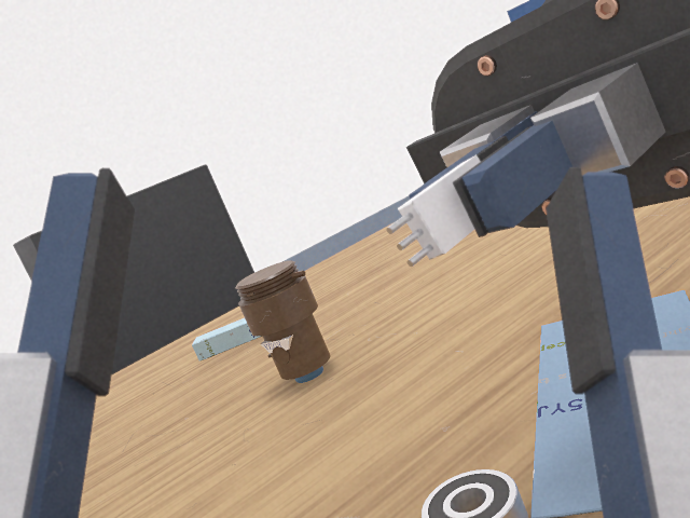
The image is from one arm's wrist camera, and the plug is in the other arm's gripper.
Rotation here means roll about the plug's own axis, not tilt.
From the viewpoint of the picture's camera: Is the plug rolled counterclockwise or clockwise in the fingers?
Counterclockwise
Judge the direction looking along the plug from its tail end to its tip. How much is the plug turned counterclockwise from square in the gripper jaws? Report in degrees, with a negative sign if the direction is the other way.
-8
